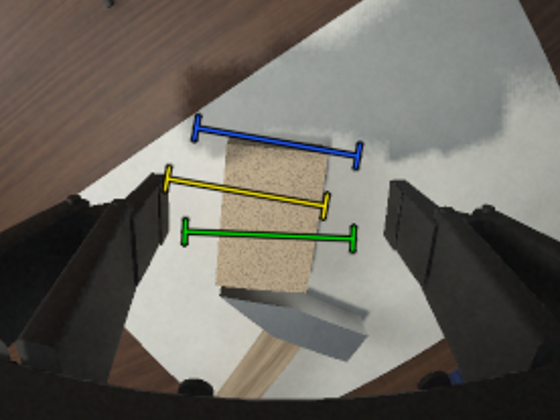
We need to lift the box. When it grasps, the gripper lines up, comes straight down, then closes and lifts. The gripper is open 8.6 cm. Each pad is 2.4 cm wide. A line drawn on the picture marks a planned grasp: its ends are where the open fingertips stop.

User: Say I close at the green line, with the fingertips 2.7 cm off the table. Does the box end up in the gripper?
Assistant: No.
